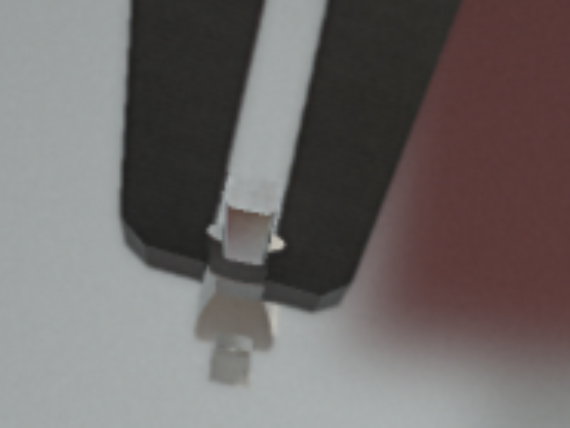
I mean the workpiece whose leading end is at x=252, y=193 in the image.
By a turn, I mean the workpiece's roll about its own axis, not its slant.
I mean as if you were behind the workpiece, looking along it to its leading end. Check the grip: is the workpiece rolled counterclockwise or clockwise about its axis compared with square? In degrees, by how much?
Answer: clockwise, 5°
